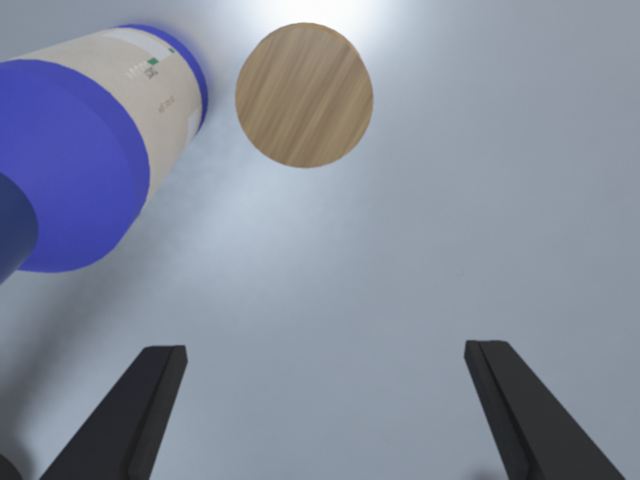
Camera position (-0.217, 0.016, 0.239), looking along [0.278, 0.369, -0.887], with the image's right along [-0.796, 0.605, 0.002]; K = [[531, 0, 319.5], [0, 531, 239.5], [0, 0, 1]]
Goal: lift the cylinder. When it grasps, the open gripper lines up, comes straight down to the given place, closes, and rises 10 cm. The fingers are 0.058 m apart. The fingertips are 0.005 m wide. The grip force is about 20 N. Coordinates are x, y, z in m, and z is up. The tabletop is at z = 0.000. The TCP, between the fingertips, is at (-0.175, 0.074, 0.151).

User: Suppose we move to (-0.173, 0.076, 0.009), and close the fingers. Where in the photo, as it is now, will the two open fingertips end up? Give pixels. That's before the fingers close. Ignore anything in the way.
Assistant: (256, 150) and (385, 147)

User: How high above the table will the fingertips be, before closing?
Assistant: 0.009 m

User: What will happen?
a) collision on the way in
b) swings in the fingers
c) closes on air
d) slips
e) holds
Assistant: d
